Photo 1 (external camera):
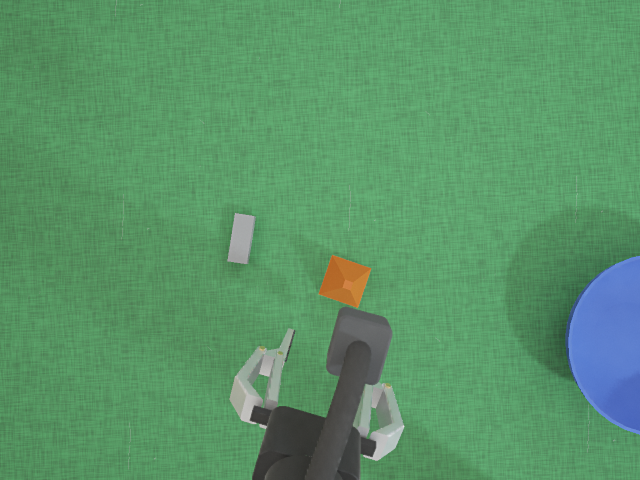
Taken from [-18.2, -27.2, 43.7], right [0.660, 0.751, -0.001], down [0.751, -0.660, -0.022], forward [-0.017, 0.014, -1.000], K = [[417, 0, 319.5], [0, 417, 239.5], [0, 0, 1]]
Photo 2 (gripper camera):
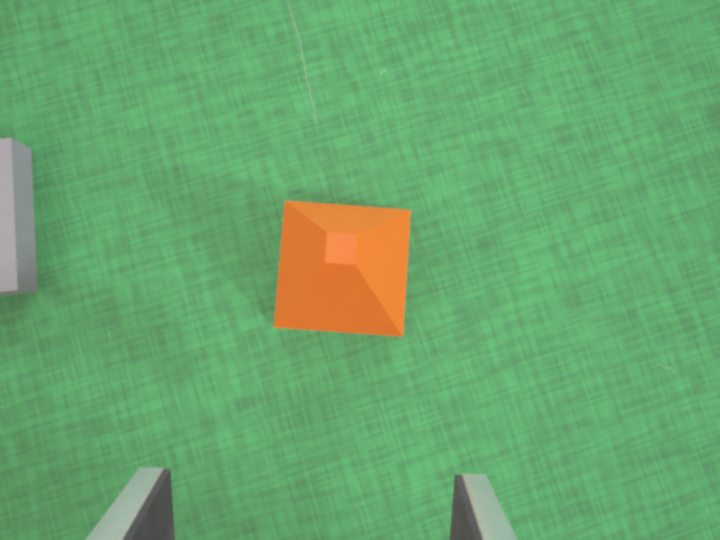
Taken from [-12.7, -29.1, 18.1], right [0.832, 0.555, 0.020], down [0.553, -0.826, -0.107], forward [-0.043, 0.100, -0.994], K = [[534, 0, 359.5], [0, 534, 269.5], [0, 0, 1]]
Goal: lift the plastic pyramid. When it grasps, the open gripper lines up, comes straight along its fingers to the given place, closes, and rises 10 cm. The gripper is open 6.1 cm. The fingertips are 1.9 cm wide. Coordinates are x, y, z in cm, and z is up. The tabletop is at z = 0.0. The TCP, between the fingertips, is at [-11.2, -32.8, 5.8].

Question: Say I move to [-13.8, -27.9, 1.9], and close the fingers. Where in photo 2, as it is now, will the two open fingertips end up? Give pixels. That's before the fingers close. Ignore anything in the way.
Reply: [239, 272] and [440, 277]

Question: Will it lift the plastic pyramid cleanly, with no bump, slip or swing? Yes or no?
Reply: Yes

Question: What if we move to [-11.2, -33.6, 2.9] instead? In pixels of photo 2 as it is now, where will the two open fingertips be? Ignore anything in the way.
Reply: [191, 495] and [415, 499]

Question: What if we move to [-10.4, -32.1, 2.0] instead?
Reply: [253, 456] and [462, 460]

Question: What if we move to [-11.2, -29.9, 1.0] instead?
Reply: [278, 373] and [472, 378]
